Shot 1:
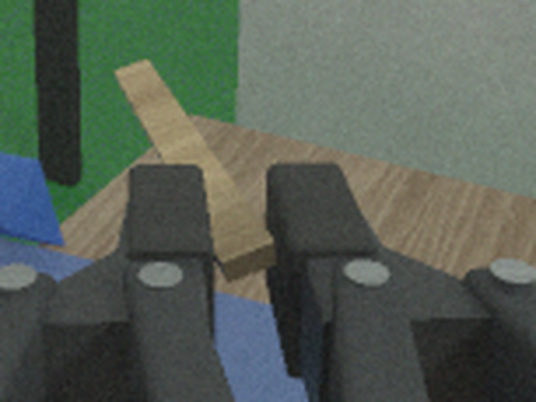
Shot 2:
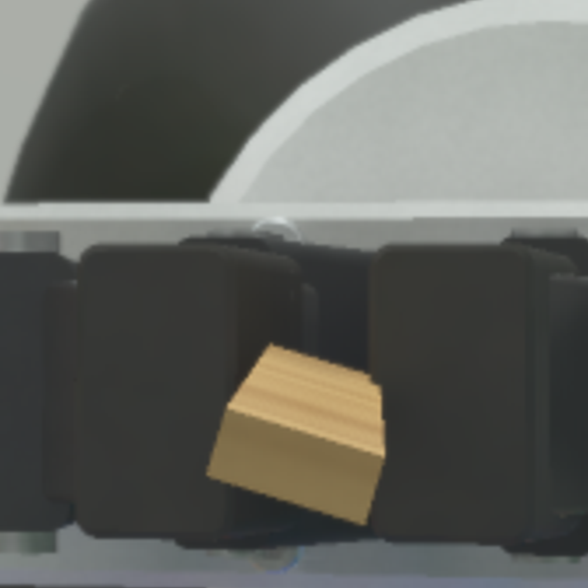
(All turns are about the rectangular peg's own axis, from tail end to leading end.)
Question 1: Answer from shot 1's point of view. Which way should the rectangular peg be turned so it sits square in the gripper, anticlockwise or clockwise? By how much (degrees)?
clockwise, 17°
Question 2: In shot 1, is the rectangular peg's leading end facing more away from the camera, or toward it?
away
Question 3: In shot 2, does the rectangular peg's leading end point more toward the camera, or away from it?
toward
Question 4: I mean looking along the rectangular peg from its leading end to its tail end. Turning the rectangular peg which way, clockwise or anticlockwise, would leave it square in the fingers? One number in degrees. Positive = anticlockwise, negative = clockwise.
+17
